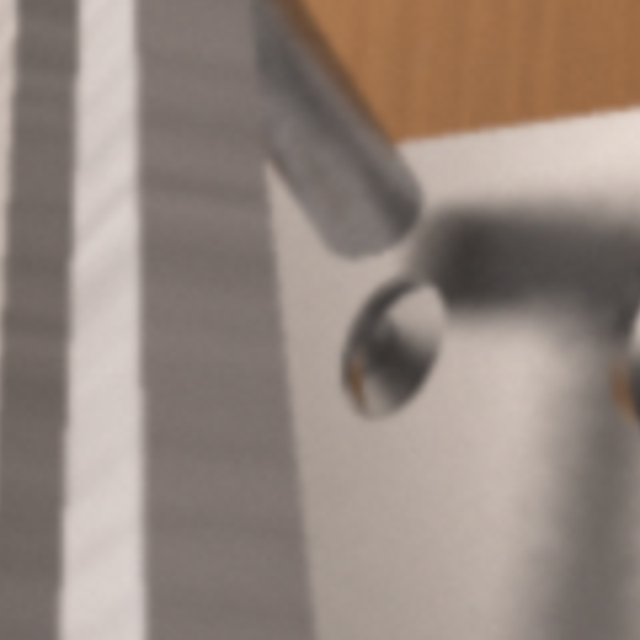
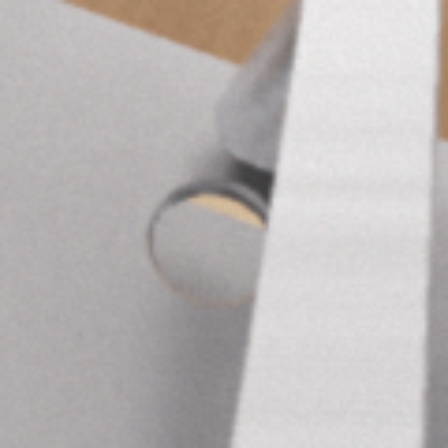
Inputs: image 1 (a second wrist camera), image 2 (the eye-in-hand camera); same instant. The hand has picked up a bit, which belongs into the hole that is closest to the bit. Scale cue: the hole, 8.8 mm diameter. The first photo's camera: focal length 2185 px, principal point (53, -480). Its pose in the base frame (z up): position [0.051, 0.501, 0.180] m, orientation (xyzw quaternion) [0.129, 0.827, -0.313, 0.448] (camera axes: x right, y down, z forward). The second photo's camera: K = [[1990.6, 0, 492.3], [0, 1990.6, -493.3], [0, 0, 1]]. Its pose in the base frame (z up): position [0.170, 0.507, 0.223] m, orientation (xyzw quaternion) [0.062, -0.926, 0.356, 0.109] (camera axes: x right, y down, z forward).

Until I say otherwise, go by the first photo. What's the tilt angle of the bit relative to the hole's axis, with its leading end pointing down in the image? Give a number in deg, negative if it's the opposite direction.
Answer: 20
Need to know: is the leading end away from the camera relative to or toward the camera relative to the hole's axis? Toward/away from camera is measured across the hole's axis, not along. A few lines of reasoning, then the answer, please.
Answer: The first photo: leading end at (376, 221), hole at (391, 344)
The second photo: leading end at (253, 134), hole at (216, 240)
Let g be the gap along the axis, d the offset away from the first photo's camera, and s the offset downward in the first photo
s ≈ -6.2 mm
In the first photo it looks 4.2 mm out along the axis: 0.8 g + 0.59 d + 0.02 s = 4.2
In the second photo it looks -0.2 mm across the axis (right is positive): -0.94 d - 0.35 s = -0.2
Solving: g = 3.5 mm, d = 2.5 mm
Final answer: away
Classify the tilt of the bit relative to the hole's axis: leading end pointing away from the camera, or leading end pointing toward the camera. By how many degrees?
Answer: away, 8°
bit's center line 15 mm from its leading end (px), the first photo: (269, 57)
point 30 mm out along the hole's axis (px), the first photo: (23, 132)
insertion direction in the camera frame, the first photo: [0.78, 0.54, 0.32]
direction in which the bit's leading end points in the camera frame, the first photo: [0.50, 0.80, 0.34]
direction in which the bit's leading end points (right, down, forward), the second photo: [-0.56, 0.76, 0.33]
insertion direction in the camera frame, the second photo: [-0.28, 0.75, 0.60]
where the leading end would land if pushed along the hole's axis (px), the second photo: (243, 161)
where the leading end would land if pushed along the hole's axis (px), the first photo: (415, 244)
